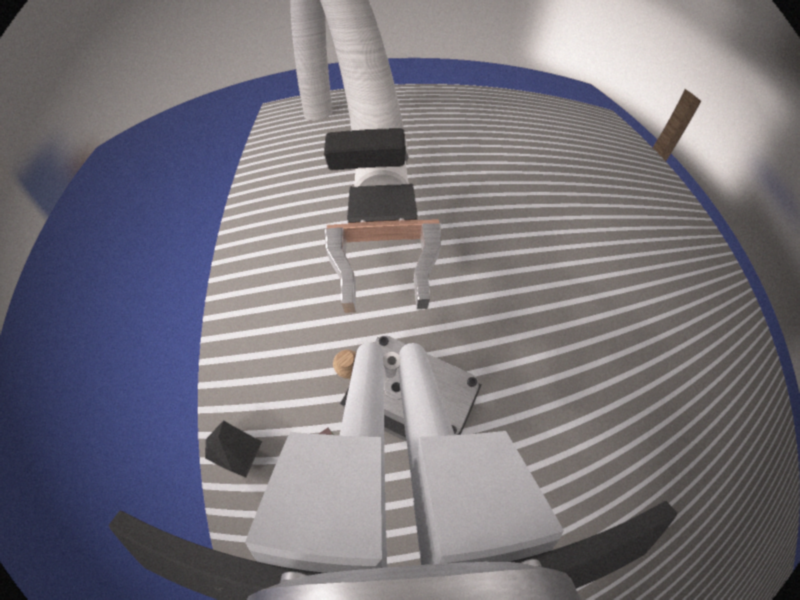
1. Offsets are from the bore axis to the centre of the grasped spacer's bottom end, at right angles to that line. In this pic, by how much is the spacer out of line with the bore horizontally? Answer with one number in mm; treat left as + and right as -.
+3.6 mm
